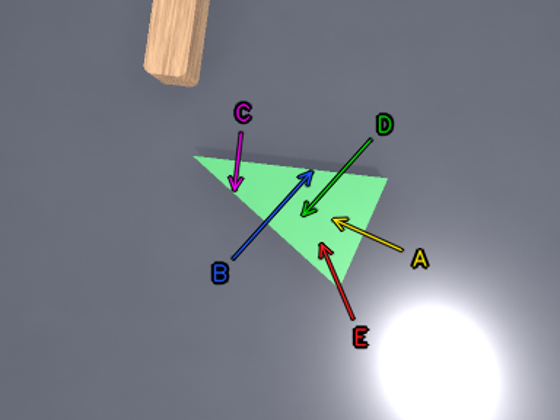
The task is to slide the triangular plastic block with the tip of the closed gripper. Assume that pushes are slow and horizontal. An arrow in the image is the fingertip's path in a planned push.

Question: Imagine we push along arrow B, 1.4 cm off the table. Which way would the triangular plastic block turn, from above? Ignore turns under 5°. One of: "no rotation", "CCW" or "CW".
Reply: CW
